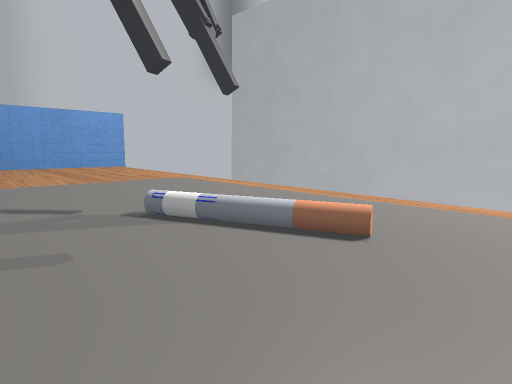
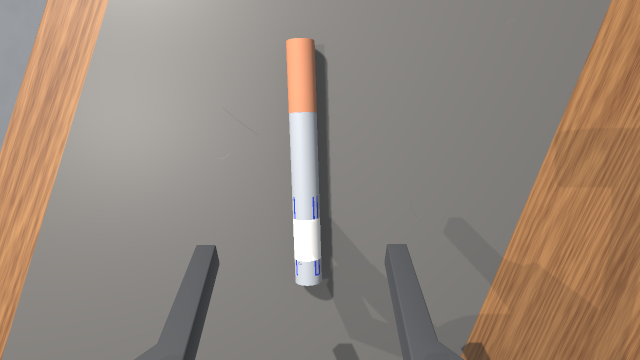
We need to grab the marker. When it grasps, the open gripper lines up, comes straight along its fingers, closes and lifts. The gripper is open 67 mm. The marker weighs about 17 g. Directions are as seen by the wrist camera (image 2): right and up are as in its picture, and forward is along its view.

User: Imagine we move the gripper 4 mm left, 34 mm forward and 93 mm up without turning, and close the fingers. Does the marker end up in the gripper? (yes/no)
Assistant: no

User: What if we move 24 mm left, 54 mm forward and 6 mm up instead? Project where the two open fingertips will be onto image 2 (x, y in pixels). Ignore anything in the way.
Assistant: (198, 224) and (323, 223)

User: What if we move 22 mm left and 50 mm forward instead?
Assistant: (200, 236) and (327, 236)

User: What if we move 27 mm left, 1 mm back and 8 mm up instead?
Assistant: (149, 234) and (318, 233)

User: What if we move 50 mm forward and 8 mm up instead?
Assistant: (242, 221) and (369, 220)

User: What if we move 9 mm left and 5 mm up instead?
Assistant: (194, 241) and (362, 240)

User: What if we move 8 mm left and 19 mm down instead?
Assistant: (198, 303) and (366, 302)

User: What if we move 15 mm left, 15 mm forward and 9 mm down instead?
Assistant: (193, 269) and (346, 268)

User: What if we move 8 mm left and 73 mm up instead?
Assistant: (197, 71) and (365, 70)
